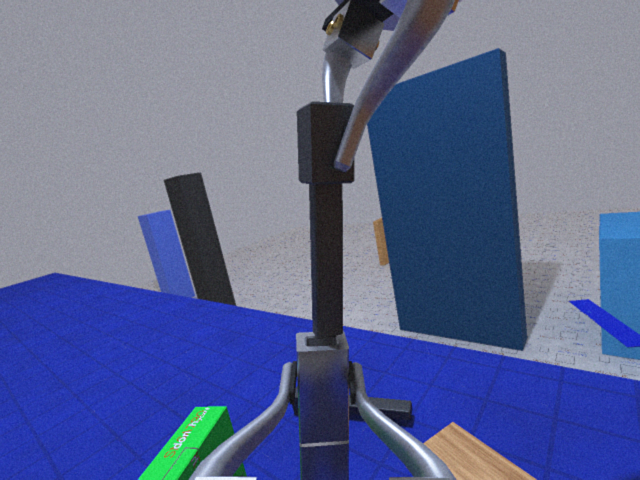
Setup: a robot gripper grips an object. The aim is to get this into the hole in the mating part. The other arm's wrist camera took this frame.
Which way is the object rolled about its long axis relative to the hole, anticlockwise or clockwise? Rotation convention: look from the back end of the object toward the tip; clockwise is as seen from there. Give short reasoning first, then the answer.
Across its tip, its midline runs from (316, 335) to (339, 331)
Matched to the hole, that would run from (315, 334) to (339, 333)
So it's rolled about 16° anticlockwise
Answer: anticlockwise

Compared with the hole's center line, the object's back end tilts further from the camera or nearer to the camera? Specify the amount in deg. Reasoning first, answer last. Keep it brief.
If it were straight, the object would be seen about 64° from end-on
It's seen about 62° from end-on
Its back end leans 64 - 62 = 2° nearer to the camera, so its tip points further from the camera
Answer: nearer, 2°

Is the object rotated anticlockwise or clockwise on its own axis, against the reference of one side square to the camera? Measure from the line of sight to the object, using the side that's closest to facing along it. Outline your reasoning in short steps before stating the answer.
Across its tip, its midline runs from (316, 335) to (339, 331)
Square to the camera, that would run from (315, 333) to (340, 333)
So it's rolled about 21° anticlockwise
Answer: anticlockwise

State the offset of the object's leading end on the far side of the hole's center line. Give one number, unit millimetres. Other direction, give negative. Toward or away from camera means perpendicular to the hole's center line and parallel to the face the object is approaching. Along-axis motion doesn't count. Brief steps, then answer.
Tip at (327, 333), hole at (321, 340)
Gap along the axis ≈ 1.5 mm
Pushed straight in, it lands at (327, 336)
Its miss has a component of 3.6 px further from the camera
Scale that way ≈ 1.08 px/mm
Offset = 3.6 / 1.08 = 3.3 mm
Answer: 3.3
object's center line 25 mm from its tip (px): (327, 280)
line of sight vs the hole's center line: 63°
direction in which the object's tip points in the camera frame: [0.02, 0.98, 0.21]
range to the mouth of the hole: 15.3 cm
